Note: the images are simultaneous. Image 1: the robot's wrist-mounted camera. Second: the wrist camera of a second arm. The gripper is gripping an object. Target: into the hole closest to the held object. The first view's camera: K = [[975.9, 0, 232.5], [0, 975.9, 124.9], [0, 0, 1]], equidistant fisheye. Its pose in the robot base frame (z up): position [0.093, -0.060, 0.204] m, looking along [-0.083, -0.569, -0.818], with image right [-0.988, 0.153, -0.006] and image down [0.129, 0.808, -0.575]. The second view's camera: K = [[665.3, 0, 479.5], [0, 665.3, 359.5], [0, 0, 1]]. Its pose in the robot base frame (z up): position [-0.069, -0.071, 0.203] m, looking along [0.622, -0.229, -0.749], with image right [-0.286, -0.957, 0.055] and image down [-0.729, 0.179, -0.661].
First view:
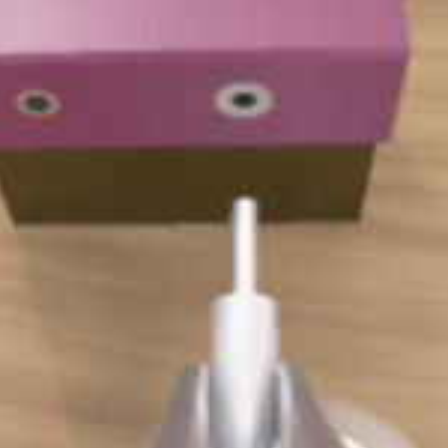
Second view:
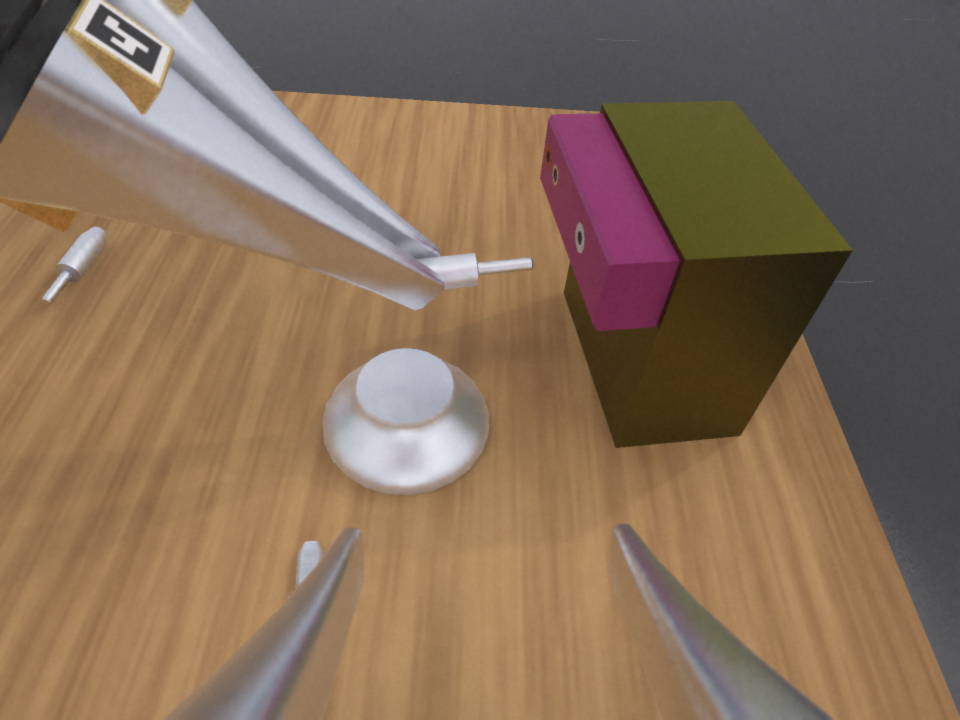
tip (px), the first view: [244, 201]
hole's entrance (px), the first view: [243, 100]
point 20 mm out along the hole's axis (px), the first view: [246, 206]
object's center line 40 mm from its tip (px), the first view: [243, 443]
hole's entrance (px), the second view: [579, 237]
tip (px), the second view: [532, 263]
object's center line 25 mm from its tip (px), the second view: [454, 271]
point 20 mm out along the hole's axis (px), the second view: [516, 241]
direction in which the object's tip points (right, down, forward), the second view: [0.99, -0.11, 0.06]
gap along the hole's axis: 14 mm
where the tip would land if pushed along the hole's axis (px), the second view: [574, 261]
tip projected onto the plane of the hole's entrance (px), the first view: [243, 132]
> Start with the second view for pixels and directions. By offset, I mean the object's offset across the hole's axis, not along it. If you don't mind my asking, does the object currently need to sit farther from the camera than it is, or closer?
closer
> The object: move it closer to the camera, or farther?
Closer
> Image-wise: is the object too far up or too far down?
Too far down
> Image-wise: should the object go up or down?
Up
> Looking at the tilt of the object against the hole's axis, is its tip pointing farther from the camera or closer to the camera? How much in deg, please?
closer, 4.1 degrees
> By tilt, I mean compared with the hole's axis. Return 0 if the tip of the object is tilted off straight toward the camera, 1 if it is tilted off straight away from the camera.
0
